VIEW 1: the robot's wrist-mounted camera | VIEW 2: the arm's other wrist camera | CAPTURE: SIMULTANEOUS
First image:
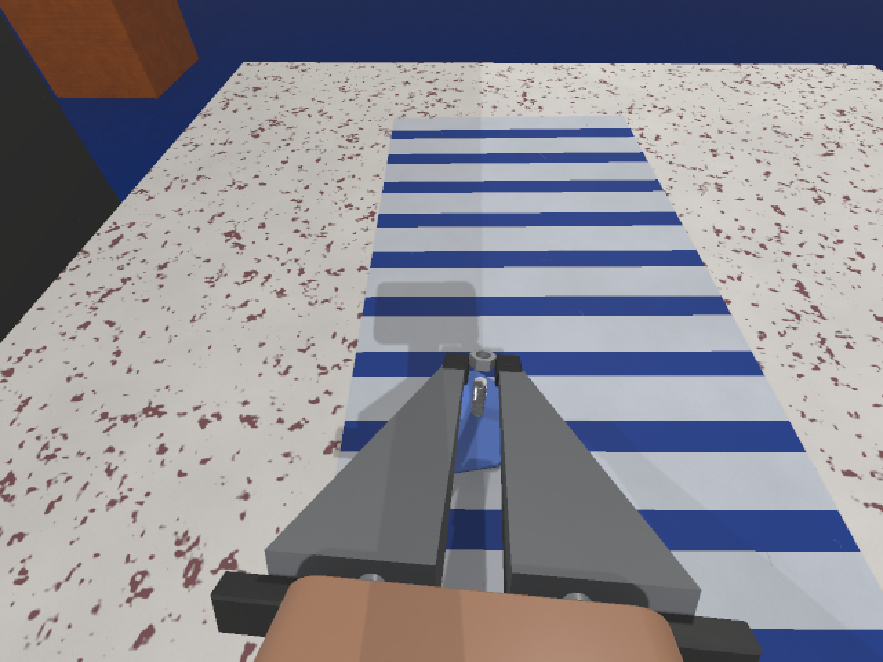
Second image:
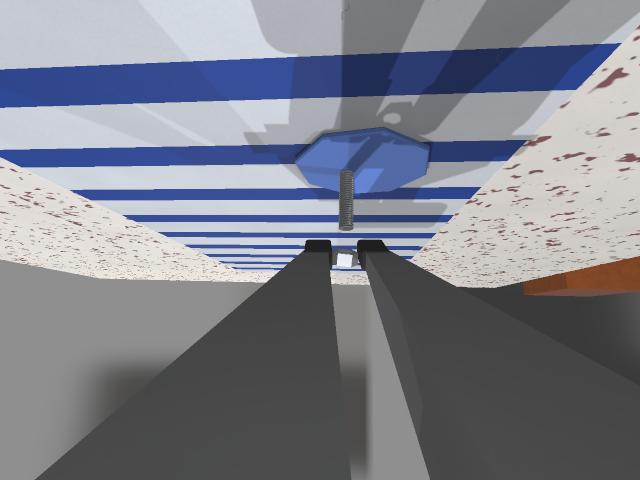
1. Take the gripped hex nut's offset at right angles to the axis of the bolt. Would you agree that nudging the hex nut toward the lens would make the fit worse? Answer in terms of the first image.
No

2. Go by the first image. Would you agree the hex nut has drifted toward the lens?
No

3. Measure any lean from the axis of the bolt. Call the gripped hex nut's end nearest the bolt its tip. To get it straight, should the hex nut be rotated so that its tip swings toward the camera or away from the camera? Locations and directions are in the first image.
Away from the camera

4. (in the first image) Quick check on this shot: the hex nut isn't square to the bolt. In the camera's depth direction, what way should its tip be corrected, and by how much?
Away from the camera, 24°

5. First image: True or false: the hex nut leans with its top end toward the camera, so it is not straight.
False
